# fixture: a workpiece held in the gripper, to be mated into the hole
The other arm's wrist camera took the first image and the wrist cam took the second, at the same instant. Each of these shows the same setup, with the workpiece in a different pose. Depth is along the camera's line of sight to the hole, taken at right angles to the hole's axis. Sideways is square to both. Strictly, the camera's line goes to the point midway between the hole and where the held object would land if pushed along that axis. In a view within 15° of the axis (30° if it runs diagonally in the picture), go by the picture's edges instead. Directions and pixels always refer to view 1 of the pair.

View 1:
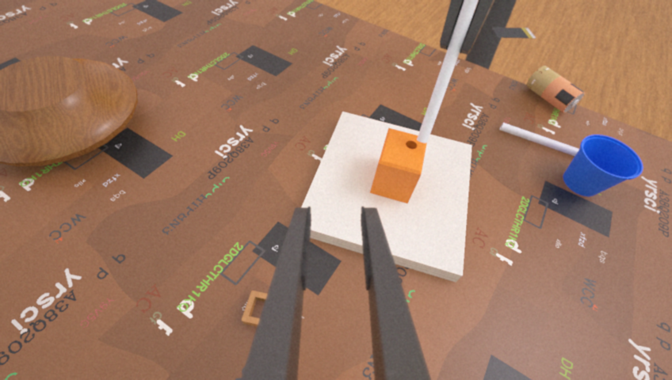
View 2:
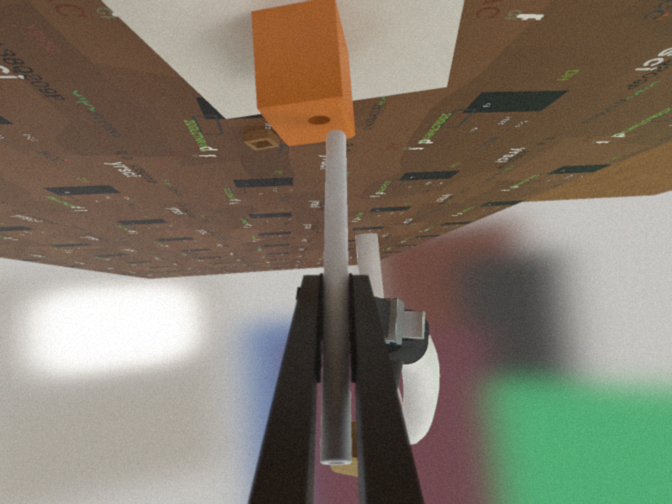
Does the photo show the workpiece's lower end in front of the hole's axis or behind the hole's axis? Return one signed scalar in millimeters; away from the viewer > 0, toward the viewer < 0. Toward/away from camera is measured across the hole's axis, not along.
-0.2
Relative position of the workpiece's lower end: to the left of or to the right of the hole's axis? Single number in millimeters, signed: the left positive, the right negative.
-5.8
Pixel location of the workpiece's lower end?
(421, 140)
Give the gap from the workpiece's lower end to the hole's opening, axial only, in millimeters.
7.0 mm

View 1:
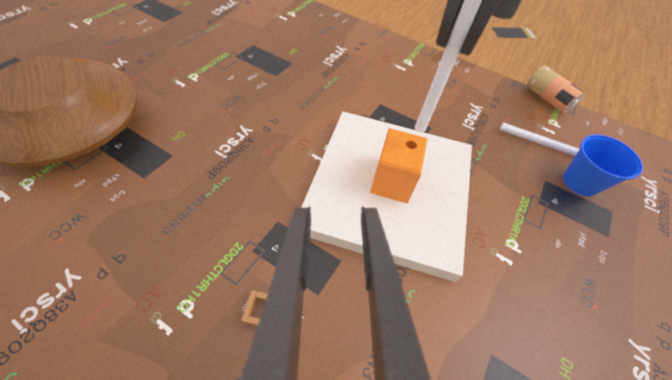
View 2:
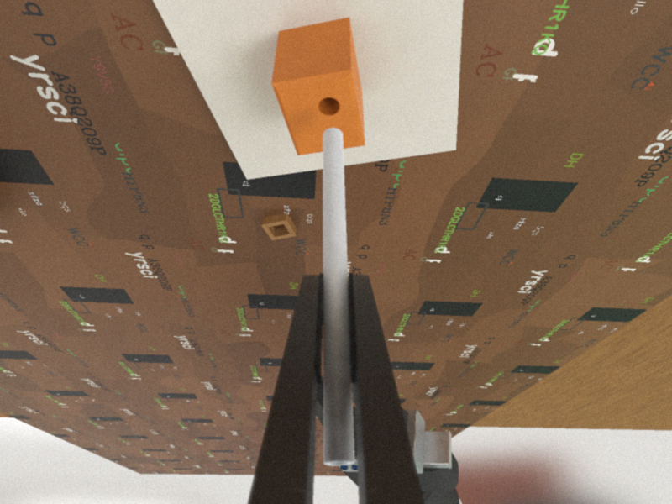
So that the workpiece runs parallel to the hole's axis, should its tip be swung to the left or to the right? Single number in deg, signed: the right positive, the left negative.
1
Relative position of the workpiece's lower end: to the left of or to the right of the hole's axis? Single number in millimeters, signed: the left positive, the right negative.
-1.5
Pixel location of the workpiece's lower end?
(420, 128)
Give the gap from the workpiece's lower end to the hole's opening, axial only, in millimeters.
16.9 mm

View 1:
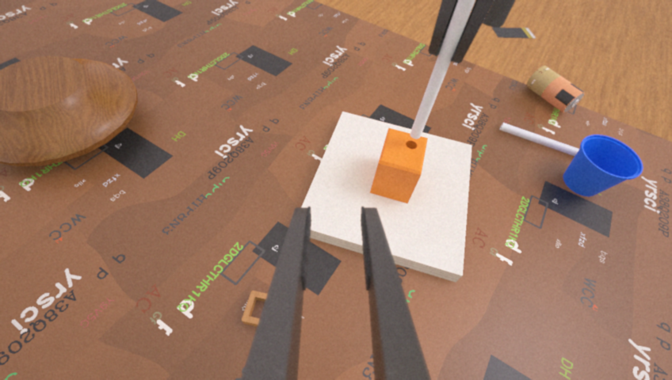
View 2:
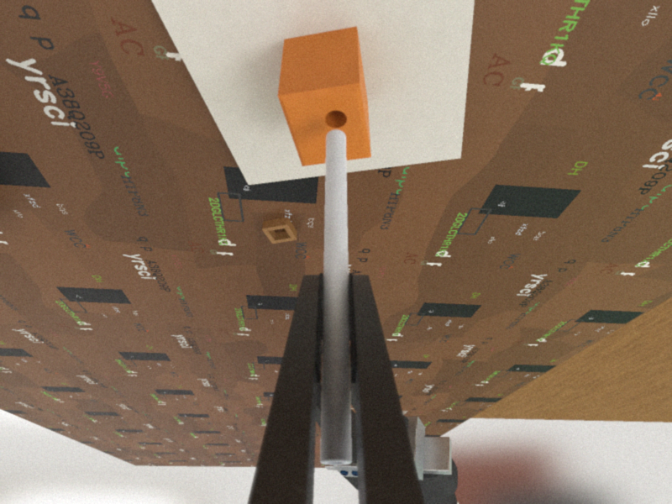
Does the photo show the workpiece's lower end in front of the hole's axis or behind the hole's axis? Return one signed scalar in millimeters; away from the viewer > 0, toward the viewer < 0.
0.0
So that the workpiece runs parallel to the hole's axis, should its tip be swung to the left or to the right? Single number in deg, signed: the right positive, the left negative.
0
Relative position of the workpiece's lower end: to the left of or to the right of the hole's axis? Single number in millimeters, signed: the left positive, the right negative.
0.0
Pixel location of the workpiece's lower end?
(415, 135)
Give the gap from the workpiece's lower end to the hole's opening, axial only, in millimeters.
9.9 mm
